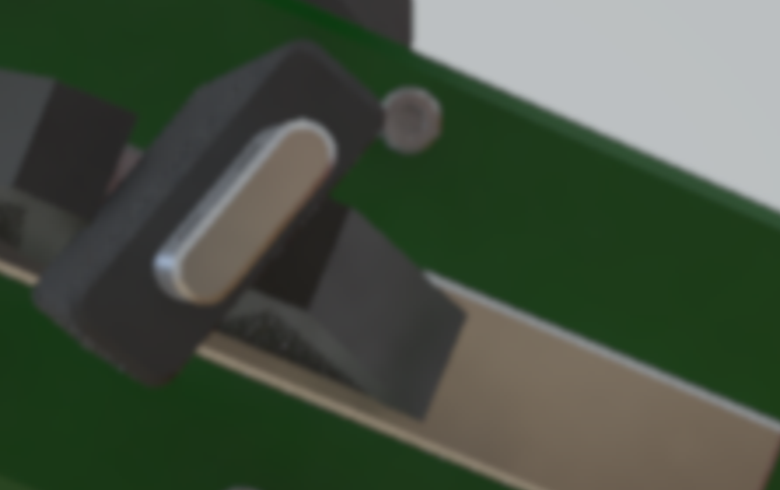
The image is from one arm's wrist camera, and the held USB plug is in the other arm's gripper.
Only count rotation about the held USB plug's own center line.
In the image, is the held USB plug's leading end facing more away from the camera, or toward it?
toward

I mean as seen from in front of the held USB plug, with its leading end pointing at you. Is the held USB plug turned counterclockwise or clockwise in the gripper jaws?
clockwise

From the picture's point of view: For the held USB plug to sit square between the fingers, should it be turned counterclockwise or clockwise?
counterclockwise

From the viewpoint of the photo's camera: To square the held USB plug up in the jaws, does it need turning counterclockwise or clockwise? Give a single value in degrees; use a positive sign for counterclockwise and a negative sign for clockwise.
+18
